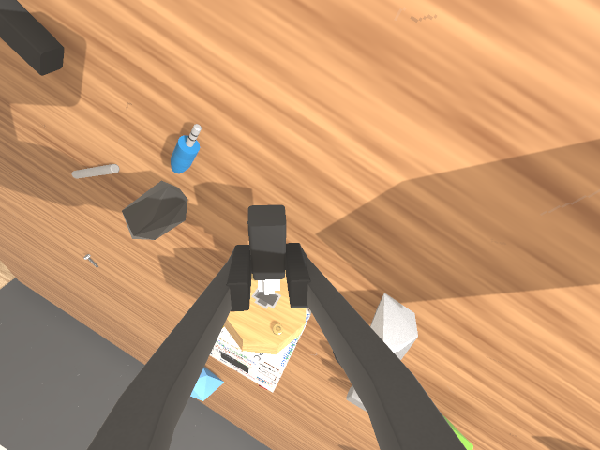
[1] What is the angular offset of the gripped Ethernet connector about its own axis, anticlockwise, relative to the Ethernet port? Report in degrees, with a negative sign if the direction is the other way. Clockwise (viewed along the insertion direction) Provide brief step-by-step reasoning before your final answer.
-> Across its leading end, its midline runs from [258, 286] to [279, 285]
Matched to the Ethernet port, that would run from [260, 281] to [278, 290]
So it's rolled about 30° anticlockwise
So: 30

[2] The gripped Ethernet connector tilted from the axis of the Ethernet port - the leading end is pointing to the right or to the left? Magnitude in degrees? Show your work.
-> Leading end at [269, 286]
50 mm back along its center line: [267, 223]
If it were straight, that would be at [279, 228]
The difference has a component of 13.6 px to the left
At about 2.32 px/mm, that's 13.6 / 2.32 = 5.9 mm
Its back end leans asin(5.9 / 50) = 7° that way, so its leading end points to the right
So: Right, 7°

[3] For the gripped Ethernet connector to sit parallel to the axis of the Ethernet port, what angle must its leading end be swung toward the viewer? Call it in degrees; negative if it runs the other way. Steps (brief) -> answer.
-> Leading end at [269, 286]
50 mm back along its center line: [267, 223]
If it were straight, that would be at [279, 228]
The difference has a component of 4.0 px away from the viewer
At about 1.78 px/mm, that's 4.0 / 1.78 = 2.2 mm
Its back end leans asin(2.2 / 50) = 3° that way, so its leading end points toward the viewer
So: -3

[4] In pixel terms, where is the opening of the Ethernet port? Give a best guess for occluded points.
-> [266, 296]

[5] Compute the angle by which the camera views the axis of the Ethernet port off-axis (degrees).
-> 28°

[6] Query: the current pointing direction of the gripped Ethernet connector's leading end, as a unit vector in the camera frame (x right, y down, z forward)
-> [-0.04, 0.67, 0.74]

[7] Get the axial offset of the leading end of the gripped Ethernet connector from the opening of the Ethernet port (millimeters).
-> 13.5 mm

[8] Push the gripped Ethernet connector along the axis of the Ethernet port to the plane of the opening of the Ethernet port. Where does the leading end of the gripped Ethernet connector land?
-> [267, 297]
